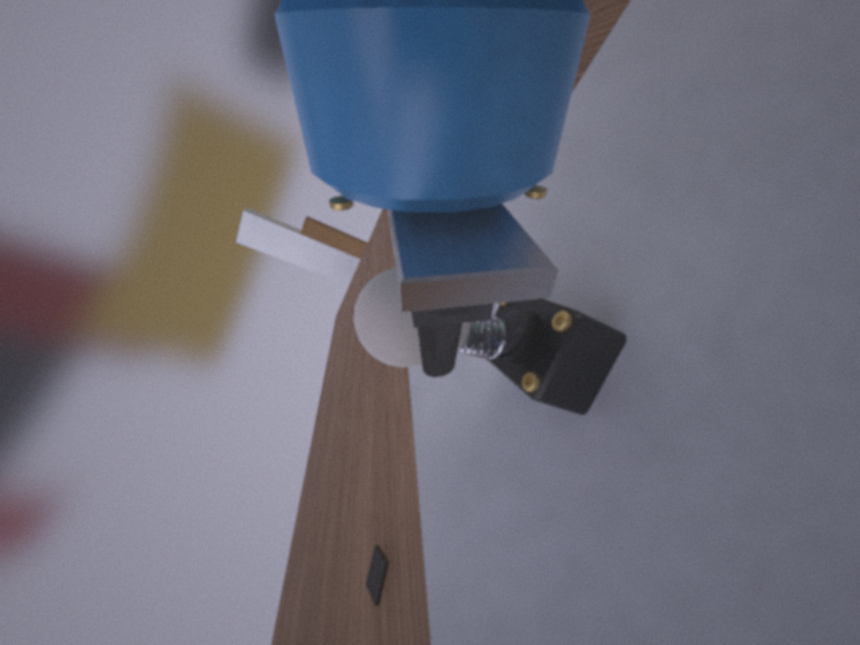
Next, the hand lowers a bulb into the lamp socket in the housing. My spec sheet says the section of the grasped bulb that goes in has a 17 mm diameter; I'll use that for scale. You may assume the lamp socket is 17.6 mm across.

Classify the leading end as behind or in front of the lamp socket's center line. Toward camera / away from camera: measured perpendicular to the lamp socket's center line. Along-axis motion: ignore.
Behind
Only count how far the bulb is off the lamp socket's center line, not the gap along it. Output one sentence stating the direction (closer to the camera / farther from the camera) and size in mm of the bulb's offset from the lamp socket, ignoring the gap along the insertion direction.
The bulb is 2.3 mm farther from the camera.
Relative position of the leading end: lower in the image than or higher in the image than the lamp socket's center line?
Lower
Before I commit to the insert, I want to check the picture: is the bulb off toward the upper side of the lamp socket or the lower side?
It's off toward the lower side in the picture.
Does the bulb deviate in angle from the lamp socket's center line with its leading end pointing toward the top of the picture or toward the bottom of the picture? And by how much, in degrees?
6 degrees up
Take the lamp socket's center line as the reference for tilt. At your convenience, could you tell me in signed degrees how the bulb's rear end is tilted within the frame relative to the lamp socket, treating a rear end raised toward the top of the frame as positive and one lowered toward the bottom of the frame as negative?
-6°
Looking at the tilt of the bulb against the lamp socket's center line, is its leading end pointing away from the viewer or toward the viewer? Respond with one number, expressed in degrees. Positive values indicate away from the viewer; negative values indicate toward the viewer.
1
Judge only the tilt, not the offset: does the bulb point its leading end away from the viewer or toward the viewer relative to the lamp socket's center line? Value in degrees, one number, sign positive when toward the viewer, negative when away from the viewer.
-1
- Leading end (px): (494, 338)
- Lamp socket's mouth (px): (507, 331)
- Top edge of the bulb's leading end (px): (499, 320)
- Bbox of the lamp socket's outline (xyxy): [493, 310, 523, 353]
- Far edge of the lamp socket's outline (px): (496, 327)
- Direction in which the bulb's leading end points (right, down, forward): [0.90, 0.22, 0.38]
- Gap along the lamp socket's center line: 2.9 mm
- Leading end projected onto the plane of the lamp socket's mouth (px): (500, 341)
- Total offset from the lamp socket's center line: 5.2 mm
